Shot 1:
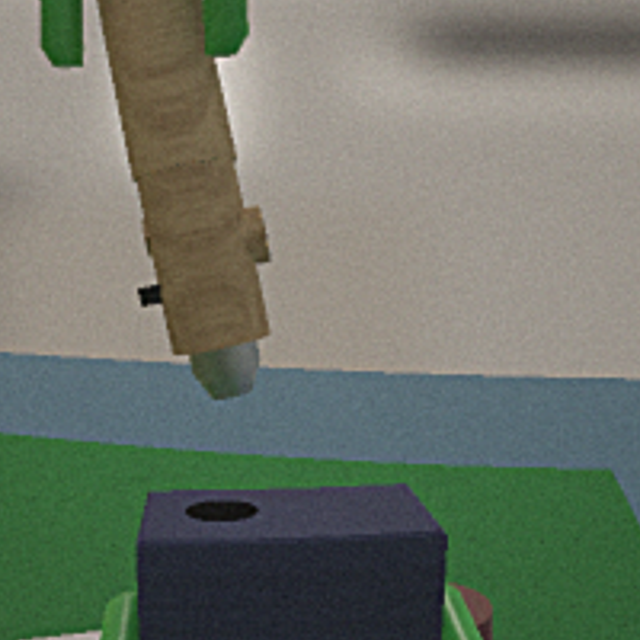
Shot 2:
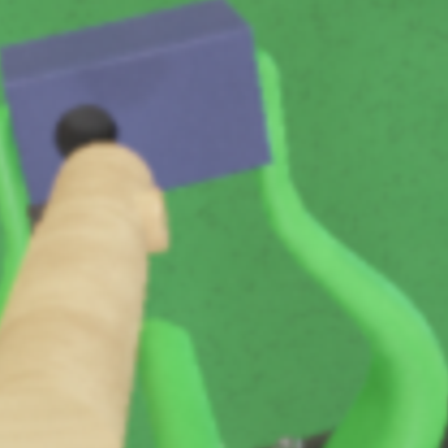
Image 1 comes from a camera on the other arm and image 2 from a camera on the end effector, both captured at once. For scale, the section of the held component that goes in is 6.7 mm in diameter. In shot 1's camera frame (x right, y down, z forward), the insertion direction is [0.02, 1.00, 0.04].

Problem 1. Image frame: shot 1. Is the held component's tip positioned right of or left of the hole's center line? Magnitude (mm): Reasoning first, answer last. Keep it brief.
Tip at (232, 395), hole at (221, 510)
Gap along the axis ≈ 11.6 mm
Pushed straight in, it lands at (233, 511)
Its miss has a component of 11.9 px right
Scale that way ≈ 10.23 px/mm
Offset = 11.9 / 10.23 = 1.2 mm
Final answer: right, 1.2 mm
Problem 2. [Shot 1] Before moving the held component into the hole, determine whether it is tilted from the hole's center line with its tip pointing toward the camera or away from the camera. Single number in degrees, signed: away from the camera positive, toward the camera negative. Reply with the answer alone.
-3
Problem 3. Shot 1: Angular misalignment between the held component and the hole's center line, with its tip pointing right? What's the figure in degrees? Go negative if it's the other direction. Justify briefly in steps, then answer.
Tip at (232, 395)
30 mm back along its center line: (168, 89)
If it were straight, that would be at (227, 79)
The difference has a component of 60.3 px left
At about 10.46 px/mm, that's 60.3 / 10.46 = 5.8 mm
Its back end leans asin(5.8 / 30) = 11° that way, so its tip points right
Final answer: +11
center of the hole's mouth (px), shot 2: (86, 135)
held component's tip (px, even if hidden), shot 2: (108, 173)
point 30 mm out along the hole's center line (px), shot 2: (119, 248)
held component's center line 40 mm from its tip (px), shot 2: (60, 368)
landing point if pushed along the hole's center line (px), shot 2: (96, 135)
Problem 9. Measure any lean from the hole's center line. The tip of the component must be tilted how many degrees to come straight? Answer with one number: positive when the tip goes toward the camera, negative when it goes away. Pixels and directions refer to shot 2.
+4°
